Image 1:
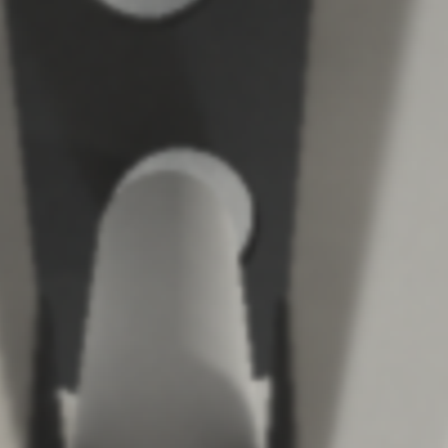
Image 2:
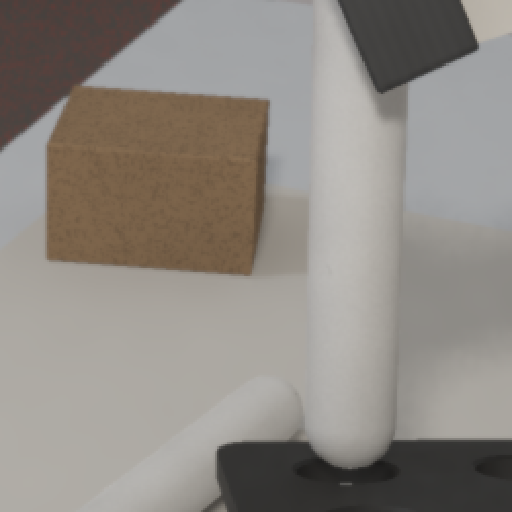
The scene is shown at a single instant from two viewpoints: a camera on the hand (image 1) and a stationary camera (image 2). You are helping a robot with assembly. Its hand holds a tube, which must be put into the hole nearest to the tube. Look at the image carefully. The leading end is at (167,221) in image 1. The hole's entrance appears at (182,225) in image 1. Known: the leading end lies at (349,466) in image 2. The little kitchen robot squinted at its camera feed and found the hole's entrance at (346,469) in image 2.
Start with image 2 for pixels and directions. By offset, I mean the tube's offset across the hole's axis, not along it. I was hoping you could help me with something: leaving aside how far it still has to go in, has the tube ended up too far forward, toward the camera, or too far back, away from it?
back

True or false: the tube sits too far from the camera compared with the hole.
True

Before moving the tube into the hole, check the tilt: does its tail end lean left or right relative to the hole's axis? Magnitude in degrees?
0°
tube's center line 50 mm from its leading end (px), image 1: (165,405)
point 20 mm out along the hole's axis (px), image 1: (183,286)
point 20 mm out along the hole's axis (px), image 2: (349,350)
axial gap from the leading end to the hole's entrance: 0.2 mm
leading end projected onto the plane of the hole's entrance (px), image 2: (349,467)
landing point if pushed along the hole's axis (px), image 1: (167,220)
